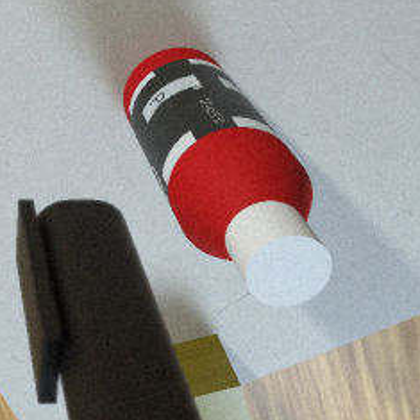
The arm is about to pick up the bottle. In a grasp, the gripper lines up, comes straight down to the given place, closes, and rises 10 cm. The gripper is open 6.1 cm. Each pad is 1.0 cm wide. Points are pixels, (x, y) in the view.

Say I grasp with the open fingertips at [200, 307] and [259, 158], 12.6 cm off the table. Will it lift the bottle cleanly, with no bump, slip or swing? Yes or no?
No
